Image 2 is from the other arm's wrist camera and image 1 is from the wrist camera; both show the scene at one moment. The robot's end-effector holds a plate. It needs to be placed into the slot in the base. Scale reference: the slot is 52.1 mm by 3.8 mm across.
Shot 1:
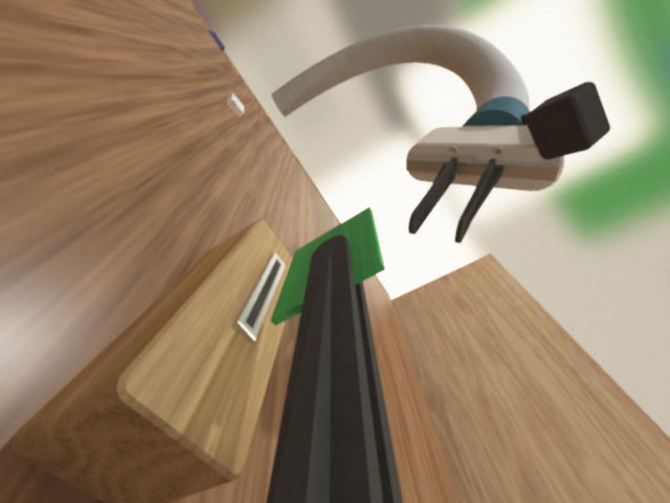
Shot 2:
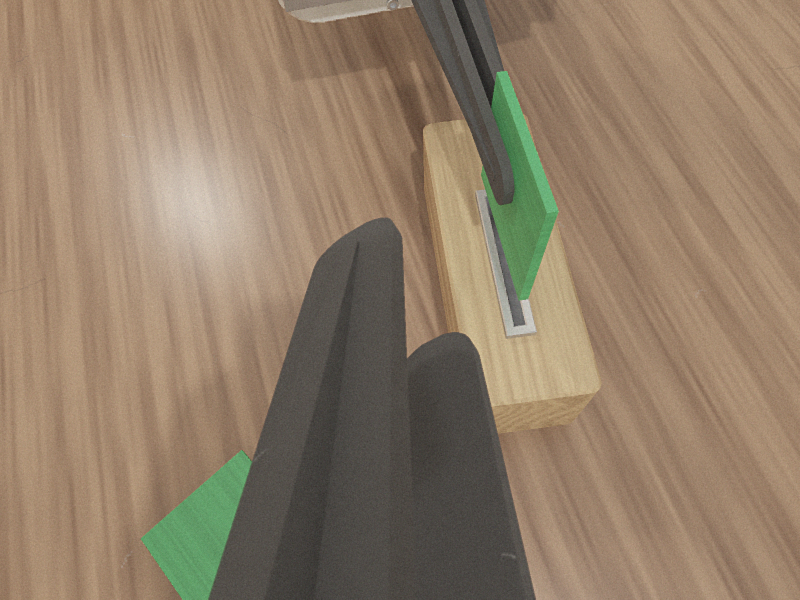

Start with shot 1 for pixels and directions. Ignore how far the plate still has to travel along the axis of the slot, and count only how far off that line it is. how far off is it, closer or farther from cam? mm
closer, 2.0 mm
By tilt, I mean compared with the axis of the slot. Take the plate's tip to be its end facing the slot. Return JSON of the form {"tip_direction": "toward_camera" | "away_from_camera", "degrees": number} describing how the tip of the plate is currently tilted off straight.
{"tip_direction": "away_from_camera", "degrees": 4}
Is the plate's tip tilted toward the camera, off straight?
No.
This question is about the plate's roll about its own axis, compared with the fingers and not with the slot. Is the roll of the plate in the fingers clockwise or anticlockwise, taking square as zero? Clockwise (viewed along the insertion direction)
Clockwise
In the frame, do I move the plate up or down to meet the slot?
up
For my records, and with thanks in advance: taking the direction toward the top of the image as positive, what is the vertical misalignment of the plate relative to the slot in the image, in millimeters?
-2.0 mm
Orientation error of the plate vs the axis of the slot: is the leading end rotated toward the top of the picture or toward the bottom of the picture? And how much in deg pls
Down, 1°
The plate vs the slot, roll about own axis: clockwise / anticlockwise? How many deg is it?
Anticlockwise, 3°
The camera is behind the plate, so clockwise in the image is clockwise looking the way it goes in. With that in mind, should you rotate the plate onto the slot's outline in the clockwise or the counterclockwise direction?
Rotate it in the clockwise direction.
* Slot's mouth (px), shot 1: (267, 287)
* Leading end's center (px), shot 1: (286, 281)
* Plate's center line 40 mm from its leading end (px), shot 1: (365, 237)
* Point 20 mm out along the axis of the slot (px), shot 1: (303, 267)
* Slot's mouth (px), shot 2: (504, 256)
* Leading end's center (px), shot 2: (503, 233)
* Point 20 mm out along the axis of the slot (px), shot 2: (511, 224)
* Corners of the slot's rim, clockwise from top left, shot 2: (485, 195), (495, 194), (525, 324), (514, 325)
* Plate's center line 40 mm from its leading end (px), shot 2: (522, 148)
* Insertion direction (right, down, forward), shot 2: [0.05, 0.44, 0.90]
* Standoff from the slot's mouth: 10.7 mm
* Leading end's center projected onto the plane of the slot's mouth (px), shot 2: (499, 250)
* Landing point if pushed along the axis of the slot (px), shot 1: (267, 292)
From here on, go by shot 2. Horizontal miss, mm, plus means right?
-2.0 mm
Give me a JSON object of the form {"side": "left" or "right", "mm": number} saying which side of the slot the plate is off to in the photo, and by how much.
{"side": "left", "mm": 2.0}
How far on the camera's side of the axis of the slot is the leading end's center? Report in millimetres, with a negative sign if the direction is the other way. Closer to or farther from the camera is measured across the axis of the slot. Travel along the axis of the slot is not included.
-2.0
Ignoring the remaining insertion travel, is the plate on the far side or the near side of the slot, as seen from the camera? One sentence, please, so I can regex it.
It is on the far side.
